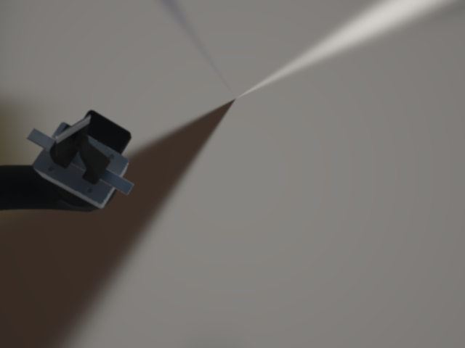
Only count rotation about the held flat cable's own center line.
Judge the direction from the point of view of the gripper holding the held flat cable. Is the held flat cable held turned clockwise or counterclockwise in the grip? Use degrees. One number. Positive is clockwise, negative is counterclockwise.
-19
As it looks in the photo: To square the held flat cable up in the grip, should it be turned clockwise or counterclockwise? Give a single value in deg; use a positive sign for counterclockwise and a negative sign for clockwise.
19
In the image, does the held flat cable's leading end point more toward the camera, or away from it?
toward
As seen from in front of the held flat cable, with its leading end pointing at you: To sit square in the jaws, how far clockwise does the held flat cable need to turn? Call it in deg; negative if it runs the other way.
-19
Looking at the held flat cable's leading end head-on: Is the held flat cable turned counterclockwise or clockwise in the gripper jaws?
clockwise
